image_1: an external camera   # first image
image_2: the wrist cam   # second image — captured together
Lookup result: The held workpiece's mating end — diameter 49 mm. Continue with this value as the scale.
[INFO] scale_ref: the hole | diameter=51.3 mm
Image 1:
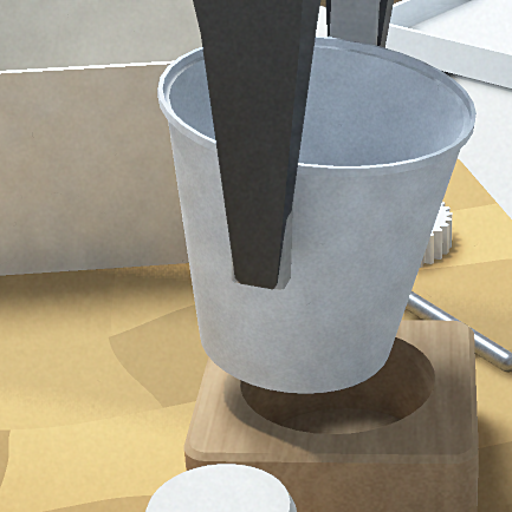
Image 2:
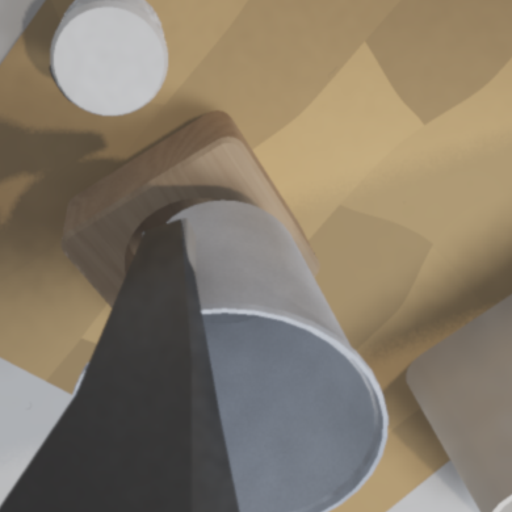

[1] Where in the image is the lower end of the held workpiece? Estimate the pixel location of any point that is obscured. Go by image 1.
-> (295, 336)
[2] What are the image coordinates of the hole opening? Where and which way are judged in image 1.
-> (337, 378)
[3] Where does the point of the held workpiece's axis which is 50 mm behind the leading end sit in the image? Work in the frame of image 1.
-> (312, 162)
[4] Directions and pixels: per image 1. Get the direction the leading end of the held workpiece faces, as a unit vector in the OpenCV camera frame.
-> [-0.10, 0.84, 0.54]
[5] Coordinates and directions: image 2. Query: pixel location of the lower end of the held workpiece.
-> (223, 265)
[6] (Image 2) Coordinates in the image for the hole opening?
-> (197, 262)
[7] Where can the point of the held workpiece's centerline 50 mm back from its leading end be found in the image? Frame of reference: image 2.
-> (225, 378)
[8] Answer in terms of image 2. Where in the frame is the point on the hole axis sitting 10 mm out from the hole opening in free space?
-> (200, 278)
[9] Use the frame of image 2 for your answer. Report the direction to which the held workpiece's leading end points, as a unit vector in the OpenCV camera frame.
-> [0.05, -0.45, 0.89]
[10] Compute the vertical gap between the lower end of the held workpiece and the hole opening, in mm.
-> 14 mm
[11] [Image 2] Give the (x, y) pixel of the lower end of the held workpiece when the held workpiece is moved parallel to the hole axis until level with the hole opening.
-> (218, 243)
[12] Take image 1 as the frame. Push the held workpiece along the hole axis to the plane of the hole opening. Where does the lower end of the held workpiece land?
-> (298, 382)
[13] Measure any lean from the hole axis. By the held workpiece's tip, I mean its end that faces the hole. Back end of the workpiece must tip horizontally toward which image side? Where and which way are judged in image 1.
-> Left
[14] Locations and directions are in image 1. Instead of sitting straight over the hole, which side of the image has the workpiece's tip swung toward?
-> Left
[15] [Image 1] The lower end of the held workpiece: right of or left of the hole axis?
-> left
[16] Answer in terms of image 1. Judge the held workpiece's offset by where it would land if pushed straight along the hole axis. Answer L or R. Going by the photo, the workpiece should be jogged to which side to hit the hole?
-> R
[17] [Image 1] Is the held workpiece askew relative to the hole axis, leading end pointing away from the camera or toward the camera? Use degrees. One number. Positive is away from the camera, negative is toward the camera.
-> +3
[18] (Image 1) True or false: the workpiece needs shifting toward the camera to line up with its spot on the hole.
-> False
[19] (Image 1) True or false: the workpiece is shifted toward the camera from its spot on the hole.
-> True
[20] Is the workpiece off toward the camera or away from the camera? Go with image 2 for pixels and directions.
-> toward the camera
